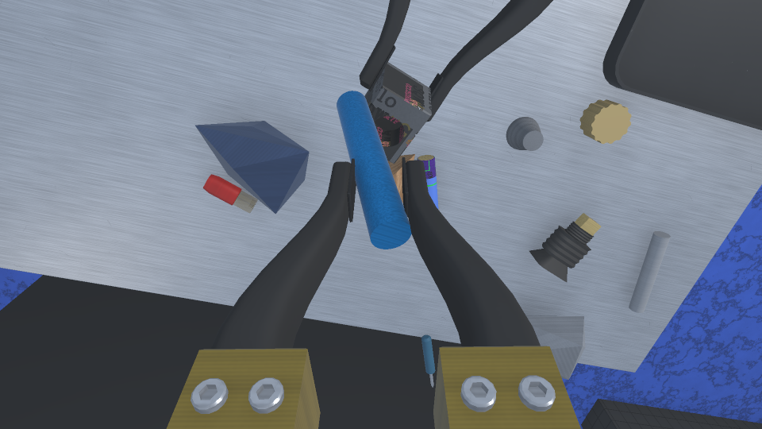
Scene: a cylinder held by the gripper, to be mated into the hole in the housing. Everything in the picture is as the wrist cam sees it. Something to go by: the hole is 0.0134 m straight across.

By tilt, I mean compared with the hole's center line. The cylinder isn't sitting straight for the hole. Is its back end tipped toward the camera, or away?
Away

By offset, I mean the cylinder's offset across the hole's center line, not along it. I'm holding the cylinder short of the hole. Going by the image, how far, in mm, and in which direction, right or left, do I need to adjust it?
15.1 mm, right

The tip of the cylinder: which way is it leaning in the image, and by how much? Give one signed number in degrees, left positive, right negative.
16.7°

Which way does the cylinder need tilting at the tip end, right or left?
Right

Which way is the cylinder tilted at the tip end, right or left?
Left

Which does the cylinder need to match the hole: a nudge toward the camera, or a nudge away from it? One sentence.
It needs a nudge away from the camera.

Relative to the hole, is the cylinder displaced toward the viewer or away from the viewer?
Toward the viewer
